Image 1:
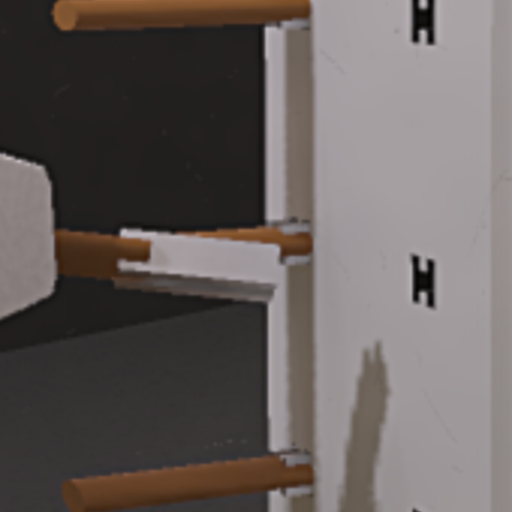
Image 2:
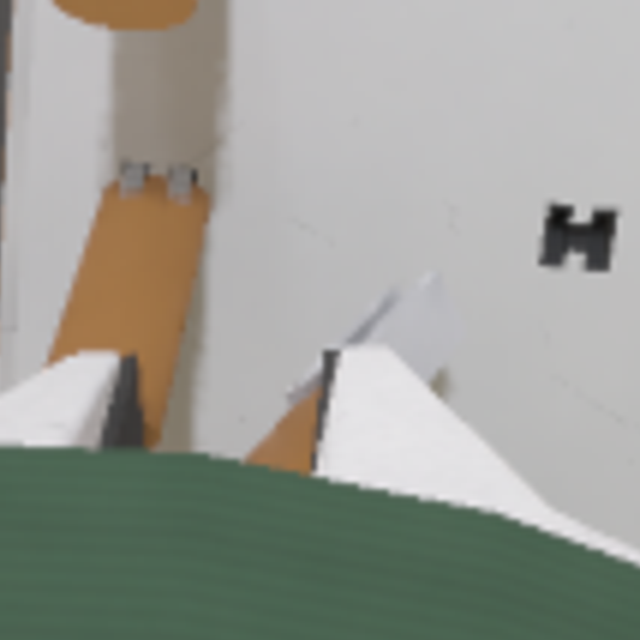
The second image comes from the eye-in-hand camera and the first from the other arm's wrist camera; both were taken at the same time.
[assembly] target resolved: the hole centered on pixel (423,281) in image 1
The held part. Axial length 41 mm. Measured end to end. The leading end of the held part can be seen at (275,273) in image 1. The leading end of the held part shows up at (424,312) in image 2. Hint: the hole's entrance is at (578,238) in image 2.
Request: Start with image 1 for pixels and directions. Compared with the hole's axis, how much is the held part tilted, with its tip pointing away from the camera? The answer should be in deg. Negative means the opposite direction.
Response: -17
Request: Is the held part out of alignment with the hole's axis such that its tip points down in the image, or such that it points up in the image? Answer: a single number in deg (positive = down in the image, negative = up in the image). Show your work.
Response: Tip at (275,273)
20 mm back along its center line: (81,254)
If it were straight, that would be at (92,289)
The difference has a component of 36.4 px up in the image
At about 9.98 px/mm, that's 36.4 / 9.98 = 3.6 mm
Its tail end leans asin(3.6 / 20) = 10° that way, so its tip points down in the image
=> 10
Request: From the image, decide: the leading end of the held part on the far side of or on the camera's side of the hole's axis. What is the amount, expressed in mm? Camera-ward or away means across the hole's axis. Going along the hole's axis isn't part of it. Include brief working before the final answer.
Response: Image 1: tip at (275,273), hole at (423,281)
Image 2: tip at (424,312), hole at (578,238)
Let g be the gap along the axis, d the offset away from image 1's camera, and s the offset downward in image 1
s ≈ -2.0 mm
In image 1 it looks 15.0 mm out along the axis: 0.88 g + 0.47 d = 15.0
In image 2 it looks -10.2 mm across the axis (right is positive): -1.0 d - 0.02 s = -10.2
Solving: g = 11.6 mm, d = 10.2 mm
=> 10.2 mm to the far side
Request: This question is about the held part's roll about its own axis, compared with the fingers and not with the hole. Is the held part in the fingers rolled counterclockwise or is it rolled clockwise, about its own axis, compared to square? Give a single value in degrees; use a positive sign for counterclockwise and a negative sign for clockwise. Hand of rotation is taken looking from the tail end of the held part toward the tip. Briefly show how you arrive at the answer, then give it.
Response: Across its tip, its midline runs from (275,293) to (276,254)
Square in the fingers, that would run from (273,295) to (277,252)
So it's rolled about 25° counterclockwise
=> 25
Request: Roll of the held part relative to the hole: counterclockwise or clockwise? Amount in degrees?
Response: 34 degrees counterclockwise
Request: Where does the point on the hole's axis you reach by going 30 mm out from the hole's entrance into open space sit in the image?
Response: (144,306)
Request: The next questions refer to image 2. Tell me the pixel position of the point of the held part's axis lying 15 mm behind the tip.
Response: (342,407)
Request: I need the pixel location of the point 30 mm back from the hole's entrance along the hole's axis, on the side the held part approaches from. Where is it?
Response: (604,504)
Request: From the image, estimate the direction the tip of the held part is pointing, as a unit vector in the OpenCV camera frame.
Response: [0.24, -0.17, 0.96]
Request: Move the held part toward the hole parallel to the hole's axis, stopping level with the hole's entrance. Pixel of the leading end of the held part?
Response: (427,223)
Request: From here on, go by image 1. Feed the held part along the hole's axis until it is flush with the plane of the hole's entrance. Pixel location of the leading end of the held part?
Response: (375,265)
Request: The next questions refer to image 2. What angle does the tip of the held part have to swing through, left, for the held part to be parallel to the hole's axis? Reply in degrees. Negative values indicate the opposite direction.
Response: 17
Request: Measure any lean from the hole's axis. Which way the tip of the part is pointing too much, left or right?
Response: It points too much to the right.
